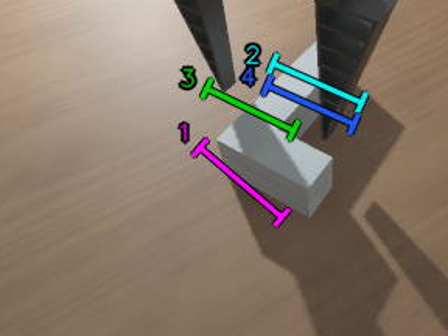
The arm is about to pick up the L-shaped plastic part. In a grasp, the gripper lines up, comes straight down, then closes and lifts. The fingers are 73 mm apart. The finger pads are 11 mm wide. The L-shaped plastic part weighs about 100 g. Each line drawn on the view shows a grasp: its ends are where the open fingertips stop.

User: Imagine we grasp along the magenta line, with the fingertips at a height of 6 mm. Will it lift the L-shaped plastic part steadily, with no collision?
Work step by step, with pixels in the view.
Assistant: Open fingertips: [200, 147] and [281, 217]
Way in: clear.
The fingers overlap it by 24 mm from their tips.
They meet a corner or a slope.
That's too steep for friction to hold.
Answer: No.
